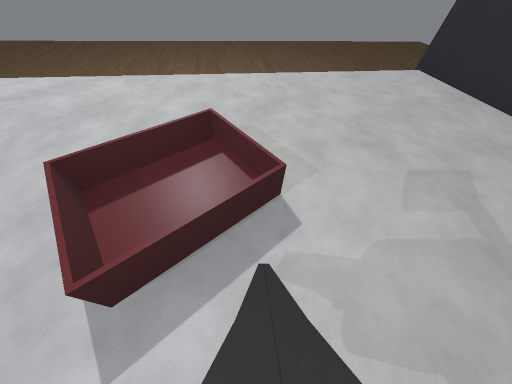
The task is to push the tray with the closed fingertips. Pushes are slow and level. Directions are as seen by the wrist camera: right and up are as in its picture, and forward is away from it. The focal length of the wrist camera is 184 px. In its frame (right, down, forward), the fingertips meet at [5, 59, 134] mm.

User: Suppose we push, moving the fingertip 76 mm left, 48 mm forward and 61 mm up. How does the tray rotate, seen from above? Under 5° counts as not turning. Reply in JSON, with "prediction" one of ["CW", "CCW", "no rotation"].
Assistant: {"prediction": "no rotation"}

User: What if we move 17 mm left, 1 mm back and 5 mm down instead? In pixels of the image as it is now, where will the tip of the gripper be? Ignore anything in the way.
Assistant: [239, 279]

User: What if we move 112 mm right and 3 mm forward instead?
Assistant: [414, 271]

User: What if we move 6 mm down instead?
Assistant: [263, 280]

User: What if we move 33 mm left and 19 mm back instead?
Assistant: [211, 286]
